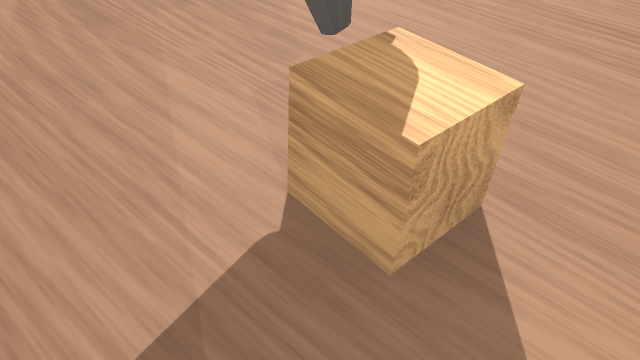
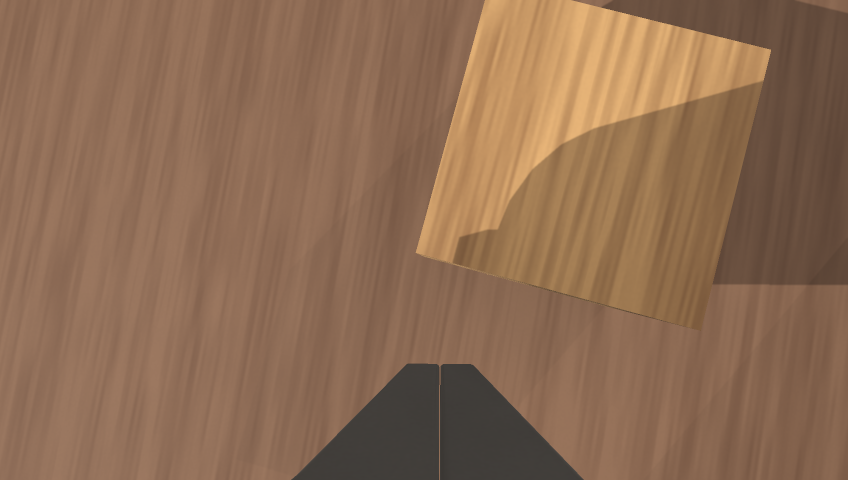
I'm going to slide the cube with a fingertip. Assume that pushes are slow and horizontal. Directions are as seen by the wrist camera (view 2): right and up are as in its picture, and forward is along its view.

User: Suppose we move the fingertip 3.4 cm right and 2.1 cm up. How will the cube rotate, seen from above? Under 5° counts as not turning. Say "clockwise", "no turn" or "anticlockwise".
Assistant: anticlockwise

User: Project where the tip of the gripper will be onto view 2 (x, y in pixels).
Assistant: (609, 268)

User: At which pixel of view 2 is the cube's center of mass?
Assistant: (559, 176)

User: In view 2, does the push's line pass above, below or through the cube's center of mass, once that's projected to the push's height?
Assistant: Below it

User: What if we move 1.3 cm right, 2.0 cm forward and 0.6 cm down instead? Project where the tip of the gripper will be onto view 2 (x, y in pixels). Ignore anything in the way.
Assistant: (493, 378)
